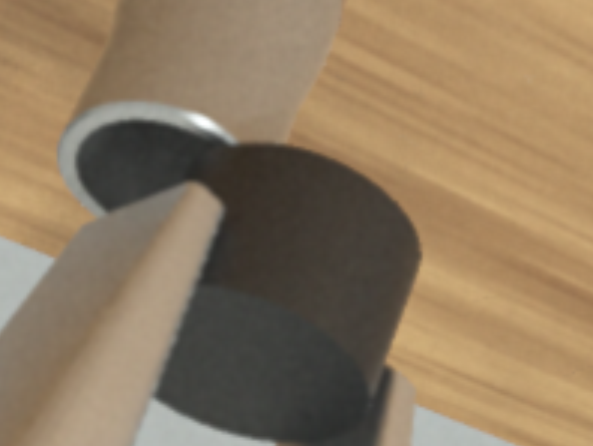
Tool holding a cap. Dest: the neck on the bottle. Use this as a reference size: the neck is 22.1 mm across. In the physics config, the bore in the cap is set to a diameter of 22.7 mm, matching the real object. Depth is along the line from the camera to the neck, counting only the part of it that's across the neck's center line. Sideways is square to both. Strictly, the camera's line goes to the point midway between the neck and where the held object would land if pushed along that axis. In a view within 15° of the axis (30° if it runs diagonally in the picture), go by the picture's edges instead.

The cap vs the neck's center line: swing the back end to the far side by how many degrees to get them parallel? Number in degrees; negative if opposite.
-6

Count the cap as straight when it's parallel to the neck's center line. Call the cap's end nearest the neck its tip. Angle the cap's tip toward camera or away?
away

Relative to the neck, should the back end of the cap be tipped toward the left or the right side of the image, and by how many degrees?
Toward the right side, 5 degrees

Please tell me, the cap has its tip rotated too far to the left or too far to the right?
Too far to the right.
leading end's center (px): [301, 227]
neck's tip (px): [161, 181]
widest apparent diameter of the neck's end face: 208 px
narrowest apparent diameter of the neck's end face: 130 px
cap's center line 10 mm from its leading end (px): [270, 296]
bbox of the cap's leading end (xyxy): [179, 139, 422, 304]
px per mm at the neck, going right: 9.8
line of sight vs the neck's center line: 48 degrees
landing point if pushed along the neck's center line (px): [307, 208]
